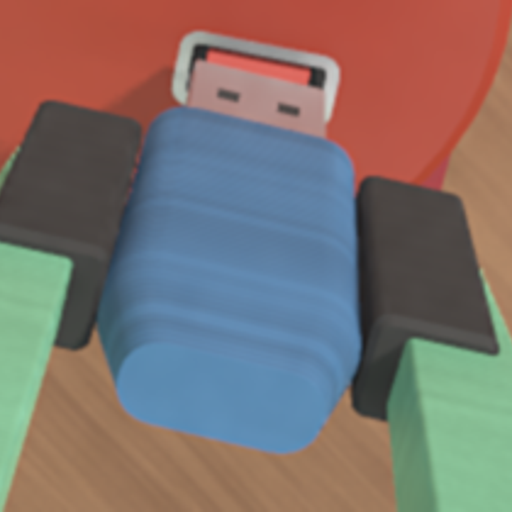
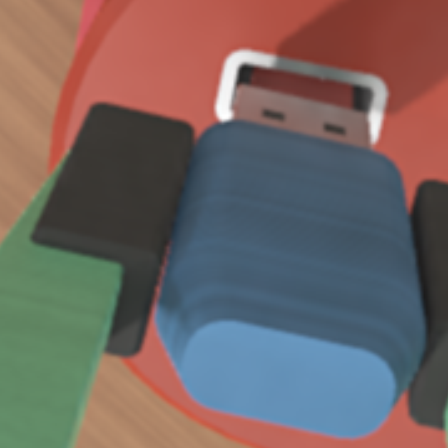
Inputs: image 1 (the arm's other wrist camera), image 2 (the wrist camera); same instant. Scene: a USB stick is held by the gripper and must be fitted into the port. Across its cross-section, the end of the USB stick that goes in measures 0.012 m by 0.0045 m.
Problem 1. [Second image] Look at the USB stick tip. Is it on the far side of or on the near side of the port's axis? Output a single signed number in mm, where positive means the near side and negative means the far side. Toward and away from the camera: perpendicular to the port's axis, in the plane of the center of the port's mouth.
-0.3

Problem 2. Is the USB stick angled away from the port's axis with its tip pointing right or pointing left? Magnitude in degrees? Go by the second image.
left, 1 degree

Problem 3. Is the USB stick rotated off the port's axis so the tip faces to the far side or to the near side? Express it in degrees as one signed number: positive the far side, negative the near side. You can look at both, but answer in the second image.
2

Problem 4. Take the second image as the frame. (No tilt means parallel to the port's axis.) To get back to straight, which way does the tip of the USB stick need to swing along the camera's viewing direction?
Toward the camera

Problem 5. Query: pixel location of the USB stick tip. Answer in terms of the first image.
(255, 95)

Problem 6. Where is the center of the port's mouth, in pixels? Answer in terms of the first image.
(255, 81)

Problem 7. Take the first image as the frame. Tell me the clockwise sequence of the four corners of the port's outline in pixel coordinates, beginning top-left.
(193, 41), (328, 68), (316, 119), (183, 93)

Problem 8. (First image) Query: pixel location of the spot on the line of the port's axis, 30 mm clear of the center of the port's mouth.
(240, 251)

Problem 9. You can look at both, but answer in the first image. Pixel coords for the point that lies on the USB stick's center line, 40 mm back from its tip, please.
(221, 388)

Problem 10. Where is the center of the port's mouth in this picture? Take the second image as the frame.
(301, 100)

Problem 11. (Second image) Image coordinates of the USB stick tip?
(298, 121)

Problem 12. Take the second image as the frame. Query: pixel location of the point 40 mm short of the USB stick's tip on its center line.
(288, 371)

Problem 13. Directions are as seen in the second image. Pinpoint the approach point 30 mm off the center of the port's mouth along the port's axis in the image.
(289, 269)

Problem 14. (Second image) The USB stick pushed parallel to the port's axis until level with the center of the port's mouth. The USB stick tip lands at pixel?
(299, 103)

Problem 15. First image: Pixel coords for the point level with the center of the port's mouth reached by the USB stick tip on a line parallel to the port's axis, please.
(257, 78)
